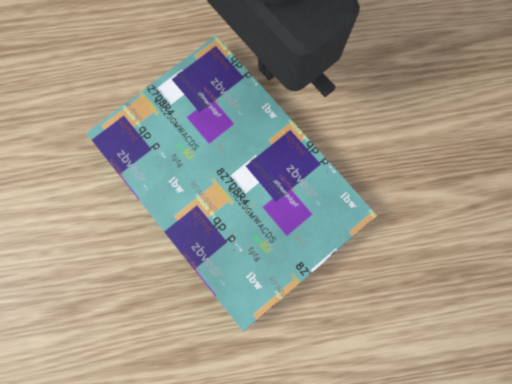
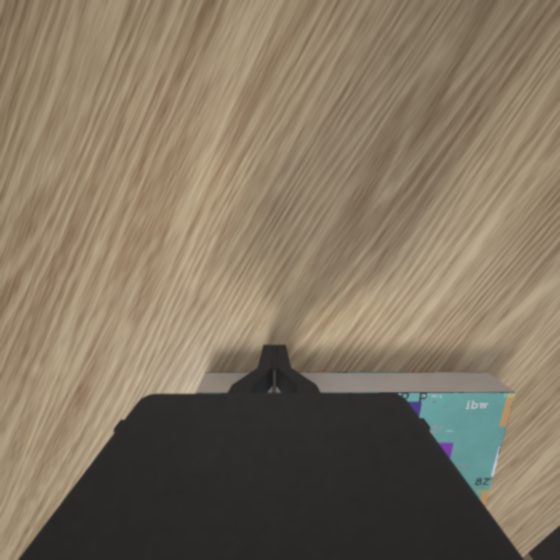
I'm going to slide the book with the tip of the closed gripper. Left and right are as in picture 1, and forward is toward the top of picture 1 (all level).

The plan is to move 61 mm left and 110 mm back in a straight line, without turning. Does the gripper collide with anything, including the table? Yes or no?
Yes
